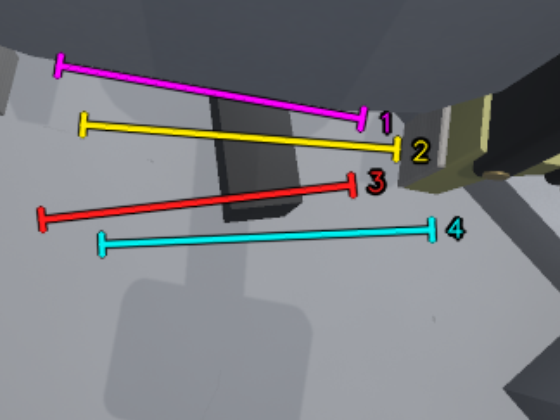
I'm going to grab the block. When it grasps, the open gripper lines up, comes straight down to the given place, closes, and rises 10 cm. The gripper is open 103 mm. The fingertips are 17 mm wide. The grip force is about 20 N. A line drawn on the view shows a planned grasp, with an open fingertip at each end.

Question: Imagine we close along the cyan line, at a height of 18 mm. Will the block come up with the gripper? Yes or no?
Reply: No
